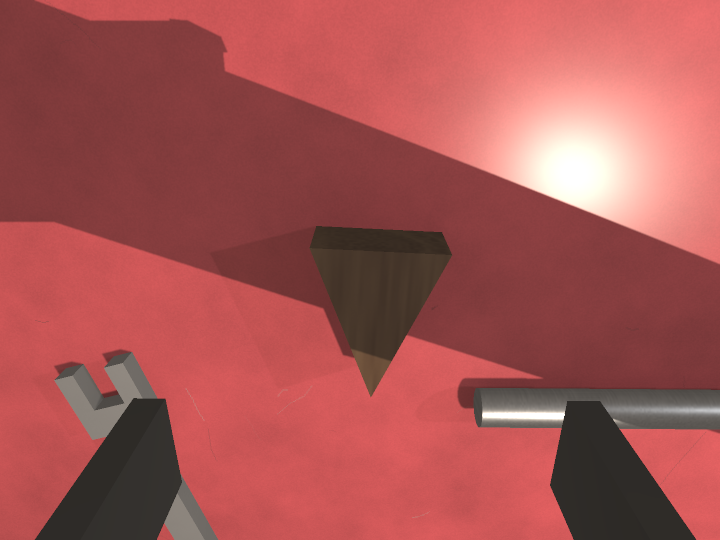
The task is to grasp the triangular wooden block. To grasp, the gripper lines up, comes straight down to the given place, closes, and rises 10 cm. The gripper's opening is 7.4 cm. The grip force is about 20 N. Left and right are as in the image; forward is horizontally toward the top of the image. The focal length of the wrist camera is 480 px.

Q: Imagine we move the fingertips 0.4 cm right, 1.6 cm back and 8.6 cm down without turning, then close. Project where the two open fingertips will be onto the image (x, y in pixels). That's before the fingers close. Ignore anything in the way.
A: (277, 307) and (474, 307)

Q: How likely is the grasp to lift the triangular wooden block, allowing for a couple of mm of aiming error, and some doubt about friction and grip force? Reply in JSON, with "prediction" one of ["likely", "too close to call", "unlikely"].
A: {"prediction": "too close to call"}

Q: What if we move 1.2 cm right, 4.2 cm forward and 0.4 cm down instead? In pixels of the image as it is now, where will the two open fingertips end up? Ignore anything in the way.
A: (219, 227) and (656, 228)

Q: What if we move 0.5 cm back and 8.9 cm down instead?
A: (266, 276) and (465, 277)

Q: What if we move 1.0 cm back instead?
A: (184, 476) and (547, 479)
